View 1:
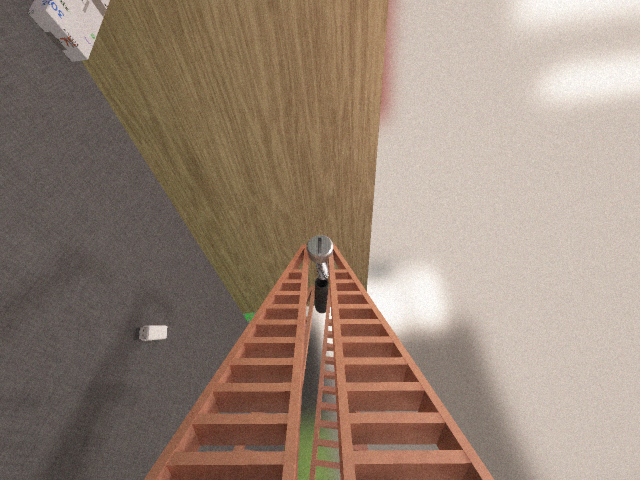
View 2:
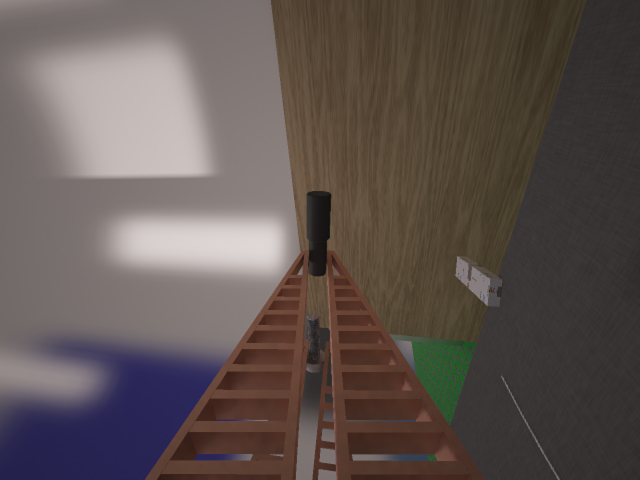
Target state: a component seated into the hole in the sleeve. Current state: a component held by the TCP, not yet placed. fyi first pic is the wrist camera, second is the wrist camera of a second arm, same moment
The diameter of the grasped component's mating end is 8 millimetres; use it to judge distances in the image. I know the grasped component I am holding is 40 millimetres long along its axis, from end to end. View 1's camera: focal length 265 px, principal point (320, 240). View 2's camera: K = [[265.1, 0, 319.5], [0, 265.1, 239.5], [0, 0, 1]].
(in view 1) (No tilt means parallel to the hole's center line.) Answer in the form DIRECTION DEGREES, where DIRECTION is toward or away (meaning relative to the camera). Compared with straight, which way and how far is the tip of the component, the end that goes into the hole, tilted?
away 3
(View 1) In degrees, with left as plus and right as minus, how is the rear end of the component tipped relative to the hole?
+3°
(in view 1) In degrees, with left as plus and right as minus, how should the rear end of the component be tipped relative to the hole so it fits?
-3°
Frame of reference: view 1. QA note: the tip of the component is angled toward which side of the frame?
Right
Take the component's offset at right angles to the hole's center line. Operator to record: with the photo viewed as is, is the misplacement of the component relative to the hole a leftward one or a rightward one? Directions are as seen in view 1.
Rightward
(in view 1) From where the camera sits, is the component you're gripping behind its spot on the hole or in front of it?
In front
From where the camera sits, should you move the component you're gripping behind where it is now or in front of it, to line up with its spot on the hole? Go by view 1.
Behind
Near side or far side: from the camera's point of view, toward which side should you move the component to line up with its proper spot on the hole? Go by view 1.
Far side
